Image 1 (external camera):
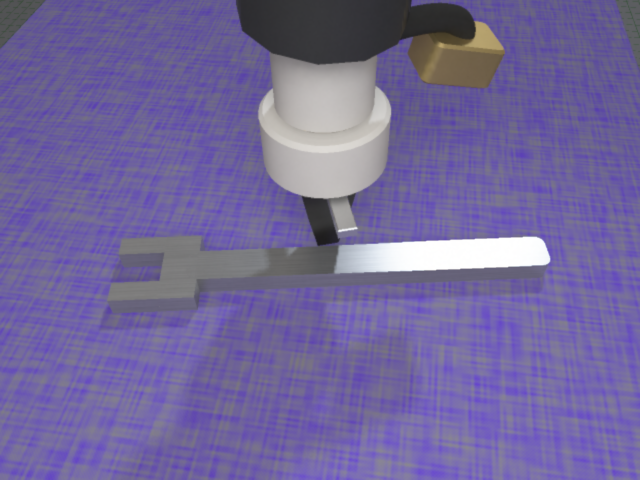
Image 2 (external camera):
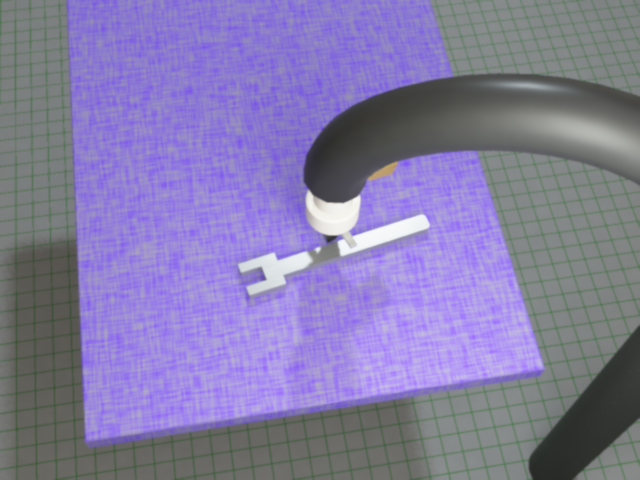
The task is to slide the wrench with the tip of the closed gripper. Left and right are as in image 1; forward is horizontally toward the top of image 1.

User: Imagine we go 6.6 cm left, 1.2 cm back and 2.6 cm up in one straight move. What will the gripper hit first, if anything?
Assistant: Nothing
